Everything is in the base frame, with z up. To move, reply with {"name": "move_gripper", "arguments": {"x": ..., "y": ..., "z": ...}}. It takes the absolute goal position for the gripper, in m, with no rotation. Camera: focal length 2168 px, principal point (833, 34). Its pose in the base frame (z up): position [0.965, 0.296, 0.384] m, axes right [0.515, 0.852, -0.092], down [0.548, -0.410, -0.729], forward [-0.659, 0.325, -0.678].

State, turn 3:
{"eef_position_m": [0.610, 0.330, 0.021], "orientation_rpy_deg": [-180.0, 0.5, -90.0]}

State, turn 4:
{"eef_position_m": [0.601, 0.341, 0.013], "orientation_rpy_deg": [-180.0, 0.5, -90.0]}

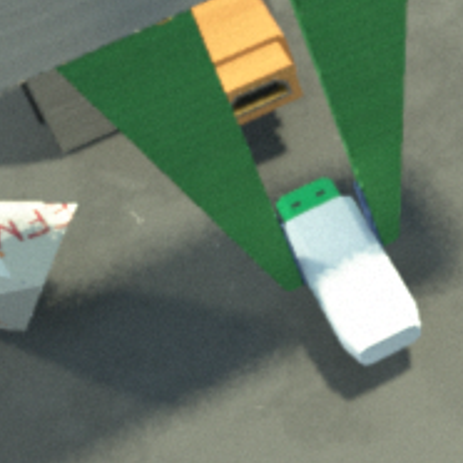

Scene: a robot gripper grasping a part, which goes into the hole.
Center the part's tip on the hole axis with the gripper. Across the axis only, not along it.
{"name": "move_gripper", "arguments": {"x": 0.601, "y": 0.343, "z": 0.018}}
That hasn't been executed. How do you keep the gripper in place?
{"name": "move_gripper", "arguments": {"x": 0.601, "y": 0.341, "z": 0.013}}
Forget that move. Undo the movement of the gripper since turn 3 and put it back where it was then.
{"name": "move_gripper", "arguments": {"x": 0.610, "y": 0.330, "z": 0.021}}
